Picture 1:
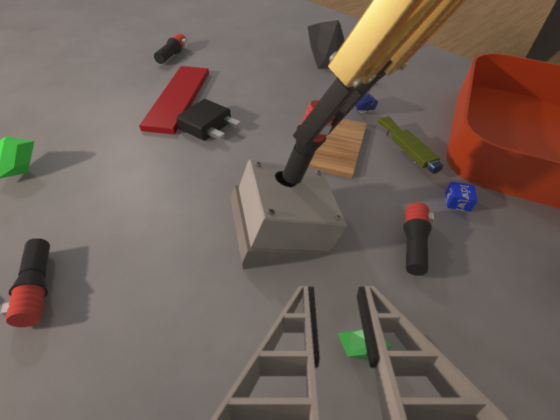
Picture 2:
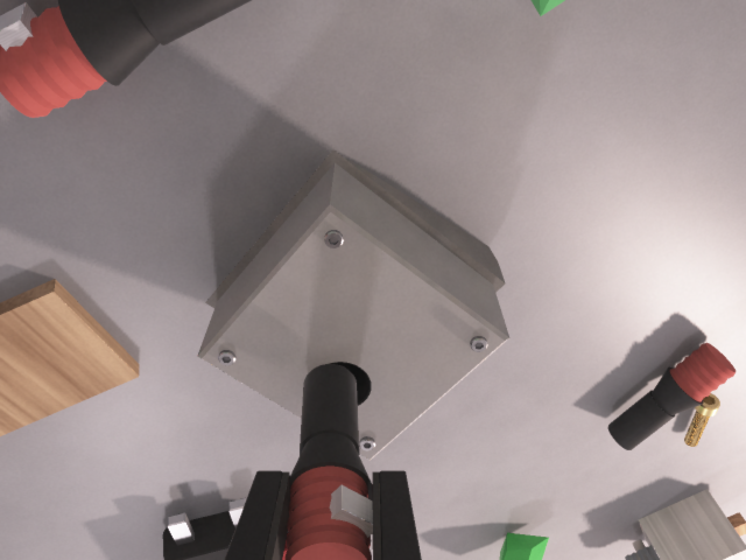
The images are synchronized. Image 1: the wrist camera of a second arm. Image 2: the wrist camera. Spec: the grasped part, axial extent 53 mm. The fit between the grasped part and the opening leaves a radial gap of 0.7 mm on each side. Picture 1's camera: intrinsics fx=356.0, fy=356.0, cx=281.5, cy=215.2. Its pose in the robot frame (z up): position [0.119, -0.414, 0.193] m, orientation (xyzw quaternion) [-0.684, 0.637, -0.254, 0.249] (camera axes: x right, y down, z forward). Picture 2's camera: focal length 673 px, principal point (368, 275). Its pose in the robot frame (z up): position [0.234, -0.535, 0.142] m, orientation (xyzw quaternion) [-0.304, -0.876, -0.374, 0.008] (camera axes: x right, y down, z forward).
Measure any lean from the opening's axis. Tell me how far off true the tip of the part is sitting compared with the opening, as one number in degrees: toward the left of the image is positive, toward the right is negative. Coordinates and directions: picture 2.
2°
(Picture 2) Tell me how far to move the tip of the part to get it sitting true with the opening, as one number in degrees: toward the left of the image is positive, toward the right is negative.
-2°
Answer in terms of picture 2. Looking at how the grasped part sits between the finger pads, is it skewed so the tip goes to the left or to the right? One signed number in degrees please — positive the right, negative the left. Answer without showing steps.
-2
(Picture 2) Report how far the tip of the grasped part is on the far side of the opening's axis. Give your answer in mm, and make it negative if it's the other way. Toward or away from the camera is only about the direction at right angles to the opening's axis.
-2
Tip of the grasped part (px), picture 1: (291, 177)
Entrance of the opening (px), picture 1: (286, 178)
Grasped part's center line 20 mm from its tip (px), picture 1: (302, 153)
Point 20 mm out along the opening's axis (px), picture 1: (297, 154)
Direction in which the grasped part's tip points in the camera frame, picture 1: [-0.31, 0.66, 0.69]
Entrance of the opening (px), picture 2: (340, 386)
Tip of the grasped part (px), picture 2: (330, 383)
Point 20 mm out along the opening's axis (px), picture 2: (337, 443)
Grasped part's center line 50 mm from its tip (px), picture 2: (328, 557)
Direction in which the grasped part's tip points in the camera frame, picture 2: [-0.04, -0.50, 0.86]
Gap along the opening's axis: 2 mm
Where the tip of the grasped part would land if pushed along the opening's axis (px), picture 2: (330, 379)
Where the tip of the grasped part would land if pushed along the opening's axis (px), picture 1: (290, 179)
